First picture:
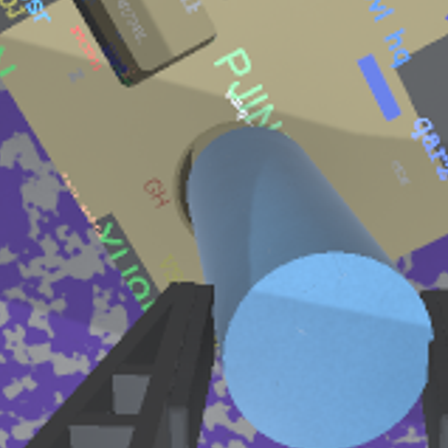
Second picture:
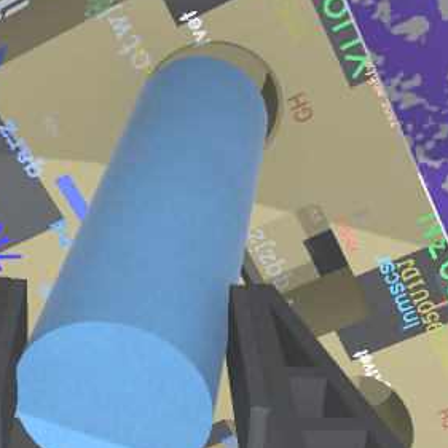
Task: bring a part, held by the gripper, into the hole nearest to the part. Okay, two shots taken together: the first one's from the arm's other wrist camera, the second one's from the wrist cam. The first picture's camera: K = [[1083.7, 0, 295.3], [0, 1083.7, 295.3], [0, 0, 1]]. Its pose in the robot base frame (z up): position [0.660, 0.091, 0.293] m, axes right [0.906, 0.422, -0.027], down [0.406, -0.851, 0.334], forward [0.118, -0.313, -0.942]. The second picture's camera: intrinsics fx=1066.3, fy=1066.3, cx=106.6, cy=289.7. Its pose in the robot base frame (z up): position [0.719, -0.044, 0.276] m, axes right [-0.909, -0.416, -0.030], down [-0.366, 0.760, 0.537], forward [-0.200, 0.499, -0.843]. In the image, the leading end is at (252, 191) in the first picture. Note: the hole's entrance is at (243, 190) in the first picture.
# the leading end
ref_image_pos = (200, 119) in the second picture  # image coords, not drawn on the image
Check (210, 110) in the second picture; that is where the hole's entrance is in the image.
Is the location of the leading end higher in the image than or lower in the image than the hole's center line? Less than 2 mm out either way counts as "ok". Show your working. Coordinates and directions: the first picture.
Leading end at (252, 191), hole at (243, 190)
Gap along the axis ≈ 3.6 mm
Pushed straight in, it lands at (253, 187)
Its miss has a component of 2.9 px toward the top of the picture
Scale that way ≈ 4.48 px/mm
Offset = 2.9 / 4.48 = 0.6 mm
Final answer: ok
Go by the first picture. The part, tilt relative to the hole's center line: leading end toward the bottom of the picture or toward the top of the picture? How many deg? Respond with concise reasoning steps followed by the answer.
Leading end at (252, 191)
50 mm back along its center line: (283, 257)
If it were straight, that would be at (234, 262)
The difference has a component of 4.6 px toward the top of the picture
At about 5.57 px/mm, that's 4.6 / 5.57 = 0.8 mm
Its tail end leans asin(0.8 / 50) = 1° that way, so its leading end points toward the bottom of the picture
Final answer: down, 1 degree
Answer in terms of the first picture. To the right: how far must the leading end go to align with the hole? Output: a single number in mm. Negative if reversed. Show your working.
Leading end at (252, 191), hole at (243, 190)
Gap along the axis ≈ 3.6 mm
Pushed straight in, it lands at (253, 187)
Its miss has a component of 10.6 px to the right
Scale that way ≈ 4.59 px/mm
Offset = 10.6 / 4.59 = 2.3 mm
Final answer: -2.3
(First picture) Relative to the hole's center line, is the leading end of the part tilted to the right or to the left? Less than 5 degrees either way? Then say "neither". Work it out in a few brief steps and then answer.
Leading end at (252, 191)
50 mm back along its center line: (283, 257)
If it were straight, that would be at (234, 262)
The difference has a component of 49.6 px to the right
At about 5.84 px/mm, that's 49.6 / 5.84 = 8.5 mm
Its tail end leans asin(8.5 / 50) = 10° that way, so its leading end points to the left
Final answer: left
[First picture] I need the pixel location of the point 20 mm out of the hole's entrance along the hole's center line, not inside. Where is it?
(236, 214)
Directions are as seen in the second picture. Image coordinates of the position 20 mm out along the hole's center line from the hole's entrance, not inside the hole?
(215, 150)
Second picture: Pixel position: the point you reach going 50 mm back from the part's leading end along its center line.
(163, 238)
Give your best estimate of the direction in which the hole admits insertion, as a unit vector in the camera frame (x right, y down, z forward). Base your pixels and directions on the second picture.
[0.03, -0.54, 0.84]
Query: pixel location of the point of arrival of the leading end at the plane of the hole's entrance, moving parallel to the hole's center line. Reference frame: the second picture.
(199, 113)
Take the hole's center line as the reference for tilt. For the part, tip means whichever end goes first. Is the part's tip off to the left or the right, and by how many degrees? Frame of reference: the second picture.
The right, 10°
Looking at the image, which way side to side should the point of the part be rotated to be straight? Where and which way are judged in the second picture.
Left
